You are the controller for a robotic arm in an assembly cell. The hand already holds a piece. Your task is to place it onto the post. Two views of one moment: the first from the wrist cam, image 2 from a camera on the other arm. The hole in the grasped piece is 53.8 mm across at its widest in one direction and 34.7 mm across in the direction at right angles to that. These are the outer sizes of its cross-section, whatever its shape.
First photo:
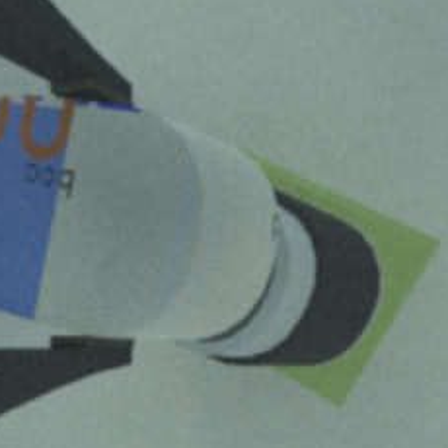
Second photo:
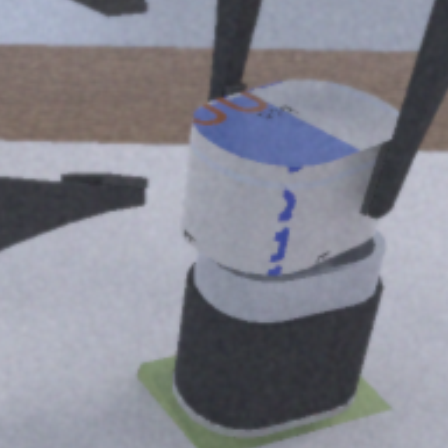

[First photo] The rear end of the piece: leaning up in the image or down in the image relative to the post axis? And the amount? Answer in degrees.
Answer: Down, 1°
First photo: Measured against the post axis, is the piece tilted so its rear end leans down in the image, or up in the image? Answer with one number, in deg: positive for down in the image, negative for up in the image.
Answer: 1
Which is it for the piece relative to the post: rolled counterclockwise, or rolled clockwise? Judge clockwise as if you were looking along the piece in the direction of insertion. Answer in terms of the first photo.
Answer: Counterclockwise
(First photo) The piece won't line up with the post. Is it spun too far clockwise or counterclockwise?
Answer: It's spun 15° too far counterclockwise.
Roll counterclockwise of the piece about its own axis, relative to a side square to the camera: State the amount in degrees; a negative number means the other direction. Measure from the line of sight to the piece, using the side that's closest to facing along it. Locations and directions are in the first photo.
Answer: 0
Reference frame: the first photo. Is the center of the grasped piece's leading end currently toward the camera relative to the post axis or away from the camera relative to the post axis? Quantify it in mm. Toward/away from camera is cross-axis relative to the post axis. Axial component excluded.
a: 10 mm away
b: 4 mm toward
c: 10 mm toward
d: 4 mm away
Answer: d
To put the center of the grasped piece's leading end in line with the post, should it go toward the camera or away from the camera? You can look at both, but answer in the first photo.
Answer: Toward
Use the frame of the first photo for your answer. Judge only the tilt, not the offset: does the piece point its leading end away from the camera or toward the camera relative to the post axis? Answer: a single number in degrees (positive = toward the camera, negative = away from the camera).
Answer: 0
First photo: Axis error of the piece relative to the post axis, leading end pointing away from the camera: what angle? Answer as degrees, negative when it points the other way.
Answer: 0
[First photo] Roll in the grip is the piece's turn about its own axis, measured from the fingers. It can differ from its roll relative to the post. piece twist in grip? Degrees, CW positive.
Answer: +14°
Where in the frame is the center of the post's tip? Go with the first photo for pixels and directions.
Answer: (173, 250)
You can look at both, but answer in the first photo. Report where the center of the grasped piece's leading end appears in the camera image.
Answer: (144, 231)
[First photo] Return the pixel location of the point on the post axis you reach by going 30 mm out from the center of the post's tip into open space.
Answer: (90, 232)
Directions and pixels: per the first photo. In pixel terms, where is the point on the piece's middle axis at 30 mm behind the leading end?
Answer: (56, 212)
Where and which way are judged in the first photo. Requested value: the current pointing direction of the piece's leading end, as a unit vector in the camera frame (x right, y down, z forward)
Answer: [0.56, 0.00, 0.83]
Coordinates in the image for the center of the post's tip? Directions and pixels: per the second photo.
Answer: (293, 240)
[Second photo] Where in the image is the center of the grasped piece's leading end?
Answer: (279, 221)
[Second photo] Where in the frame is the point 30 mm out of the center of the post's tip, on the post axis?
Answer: (312, 142)
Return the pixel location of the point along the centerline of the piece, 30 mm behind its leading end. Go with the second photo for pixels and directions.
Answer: (299, 121)
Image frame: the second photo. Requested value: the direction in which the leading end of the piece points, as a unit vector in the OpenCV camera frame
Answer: [-0.07, 0.84, 0.53]
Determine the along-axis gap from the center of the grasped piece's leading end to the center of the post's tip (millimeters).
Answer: 6 mm
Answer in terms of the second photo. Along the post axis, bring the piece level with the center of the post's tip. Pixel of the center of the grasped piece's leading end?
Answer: (276, 239)
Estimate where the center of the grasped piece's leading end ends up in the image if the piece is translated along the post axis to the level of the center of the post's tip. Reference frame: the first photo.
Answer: (159, 234)
